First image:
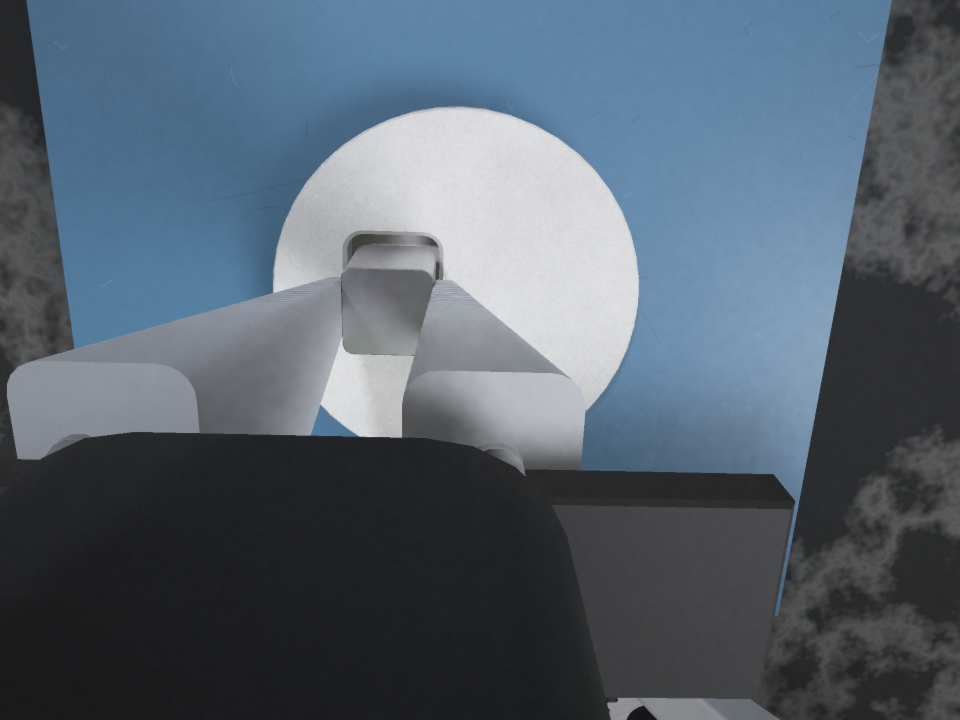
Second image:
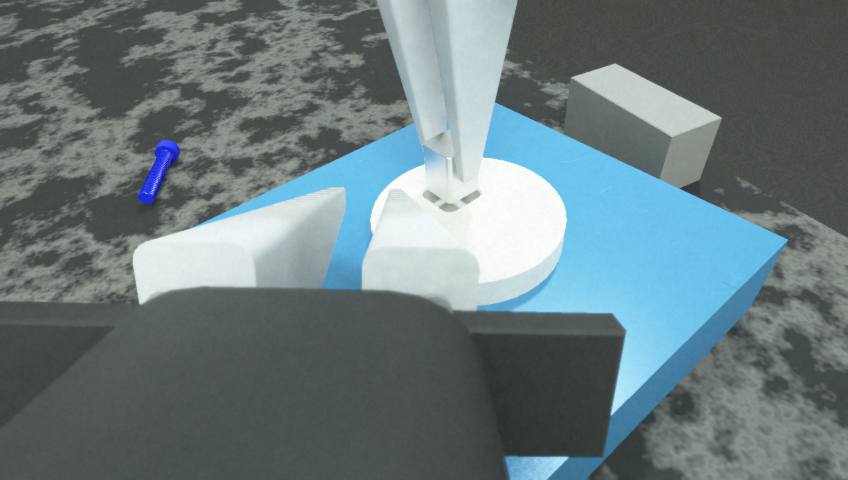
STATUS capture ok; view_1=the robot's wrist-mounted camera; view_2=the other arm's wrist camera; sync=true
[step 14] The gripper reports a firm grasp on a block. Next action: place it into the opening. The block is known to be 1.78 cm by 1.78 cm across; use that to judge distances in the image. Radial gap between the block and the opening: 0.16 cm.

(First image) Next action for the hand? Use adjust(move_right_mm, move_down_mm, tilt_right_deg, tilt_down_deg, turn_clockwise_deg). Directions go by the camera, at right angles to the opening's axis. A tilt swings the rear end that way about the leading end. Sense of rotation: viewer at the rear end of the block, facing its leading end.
adjust(-0.9, -0.1, 0, 0, 0)

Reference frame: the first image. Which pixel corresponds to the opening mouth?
[393, 281]

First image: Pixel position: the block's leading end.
[395, 284]

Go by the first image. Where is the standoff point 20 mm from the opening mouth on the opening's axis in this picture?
[385, 303]

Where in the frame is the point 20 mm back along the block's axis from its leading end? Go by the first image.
[388, 307]

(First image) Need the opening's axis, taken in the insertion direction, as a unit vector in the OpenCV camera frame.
[-0.02, -0.32, 0.95]

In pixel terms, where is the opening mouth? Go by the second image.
[451, 192]

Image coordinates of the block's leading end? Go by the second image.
[452, 187]

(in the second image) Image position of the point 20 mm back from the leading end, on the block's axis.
[450, 150]

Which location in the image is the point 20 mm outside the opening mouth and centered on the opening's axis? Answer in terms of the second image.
[449, 155]

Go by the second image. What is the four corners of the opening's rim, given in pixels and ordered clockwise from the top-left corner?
[419, 192], [453, 173], [483, 192], [449, 213]

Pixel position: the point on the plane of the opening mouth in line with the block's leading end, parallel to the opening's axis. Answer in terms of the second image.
[452, 193]

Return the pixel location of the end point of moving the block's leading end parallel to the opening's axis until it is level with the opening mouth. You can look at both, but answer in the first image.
[397, 281]
